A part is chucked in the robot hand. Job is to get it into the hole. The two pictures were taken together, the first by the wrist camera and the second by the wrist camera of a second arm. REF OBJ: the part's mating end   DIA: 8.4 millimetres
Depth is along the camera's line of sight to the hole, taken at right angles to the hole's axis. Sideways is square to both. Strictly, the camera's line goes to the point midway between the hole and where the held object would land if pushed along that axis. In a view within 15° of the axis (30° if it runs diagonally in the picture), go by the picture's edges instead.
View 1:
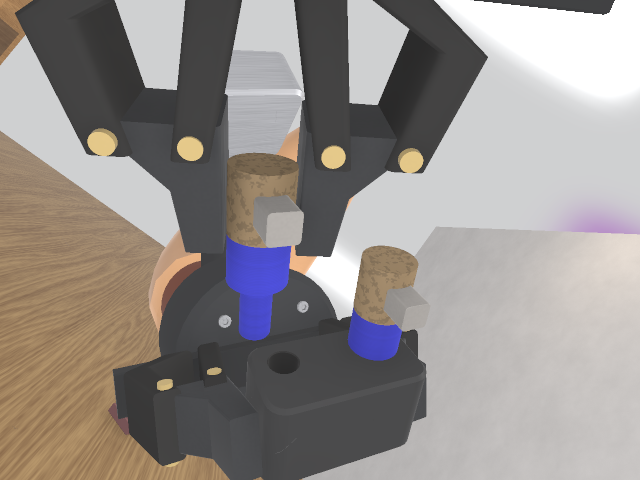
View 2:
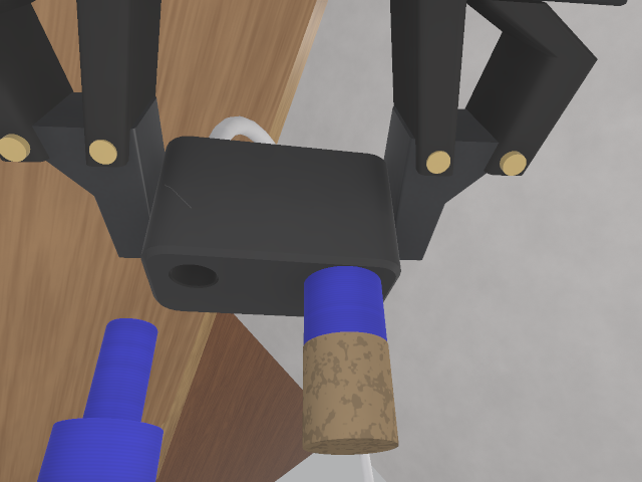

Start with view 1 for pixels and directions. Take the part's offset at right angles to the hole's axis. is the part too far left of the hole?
yes
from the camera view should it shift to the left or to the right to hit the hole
to the right
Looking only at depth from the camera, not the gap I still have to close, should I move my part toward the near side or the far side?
Toward the far side.
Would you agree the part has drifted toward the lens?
Yes
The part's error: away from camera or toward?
Toward the camera.
